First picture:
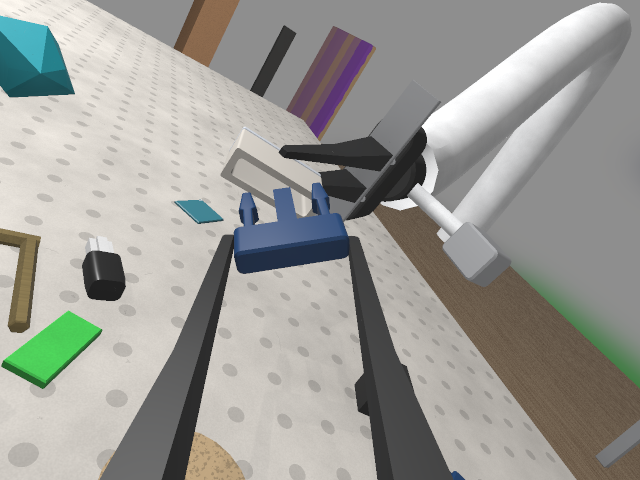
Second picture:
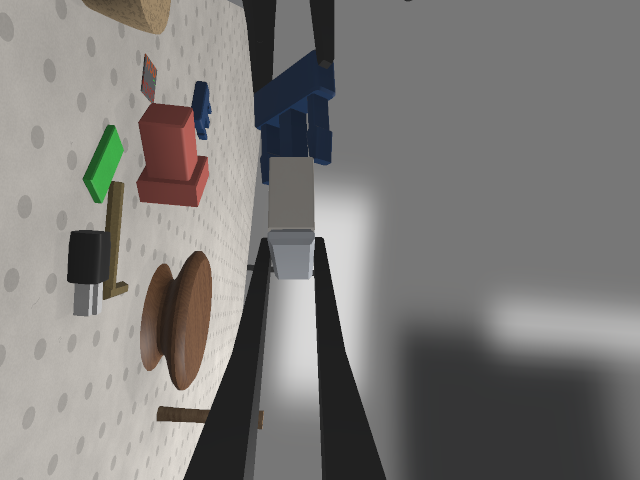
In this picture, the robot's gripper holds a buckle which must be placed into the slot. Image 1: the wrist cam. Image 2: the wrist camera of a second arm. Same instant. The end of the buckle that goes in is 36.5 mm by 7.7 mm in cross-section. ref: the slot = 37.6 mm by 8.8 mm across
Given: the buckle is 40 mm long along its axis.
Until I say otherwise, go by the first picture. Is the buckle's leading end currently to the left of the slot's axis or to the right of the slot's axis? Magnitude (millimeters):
4 mm right

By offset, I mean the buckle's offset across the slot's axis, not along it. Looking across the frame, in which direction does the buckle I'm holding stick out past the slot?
To the right.

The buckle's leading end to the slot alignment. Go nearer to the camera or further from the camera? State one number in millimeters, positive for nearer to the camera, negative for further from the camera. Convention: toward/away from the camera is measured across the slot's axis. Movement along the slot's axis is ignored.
1

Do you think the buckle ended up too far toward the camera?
No

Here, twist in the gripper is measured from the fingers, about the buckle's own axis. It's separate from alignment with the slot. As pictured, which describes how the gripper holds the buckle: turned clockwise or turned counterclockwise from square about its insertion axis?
It's held turned counterclockwise from square.

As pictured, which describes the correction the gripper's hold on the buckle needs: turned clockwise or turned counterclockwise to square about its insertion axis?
It needs to be turned clockwise.

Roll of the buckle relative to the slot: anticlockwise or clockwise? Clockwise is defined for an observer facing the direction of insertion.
Anticlockwise

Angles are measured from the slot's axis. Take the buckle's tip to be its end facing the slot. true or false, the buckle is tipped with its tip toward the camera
true

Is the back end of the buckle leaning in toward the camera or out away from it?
away

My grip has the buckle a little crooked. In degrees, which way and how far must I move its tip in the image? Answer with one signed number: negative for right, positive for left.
-7°

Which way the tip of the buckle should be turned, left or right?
It should be turned to the right.
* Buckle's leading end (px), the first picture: [282, 195]
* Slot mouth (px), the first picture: [273, 188]
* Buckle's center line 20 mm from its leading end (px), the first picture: [287, 222]
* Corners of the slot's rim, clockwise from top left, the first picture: [240, 157], [315, 202], [304, 217], [229, 173]
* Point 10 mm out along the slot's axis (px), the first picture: [272, 198]
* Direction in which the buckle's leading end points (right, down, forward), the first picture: [-0.16, -0.61, 0.78]
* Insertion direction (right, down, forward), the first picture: [-0.05, -0.52, 0.86]
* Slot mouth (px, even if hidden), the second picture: [292, 187]
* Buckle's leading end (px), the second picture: [294, 173]
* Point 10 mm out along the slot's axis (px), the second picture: [292, 164]
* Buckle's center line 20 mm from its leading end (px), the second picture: [293, 124]
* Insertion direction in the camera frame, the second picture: [0.02, 0.94, -0.35]
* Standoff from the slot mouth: 4 mm
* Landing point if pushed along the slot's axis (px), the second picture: [294, 182]
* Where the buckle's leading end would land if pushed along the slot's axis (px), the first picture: [282, 191]
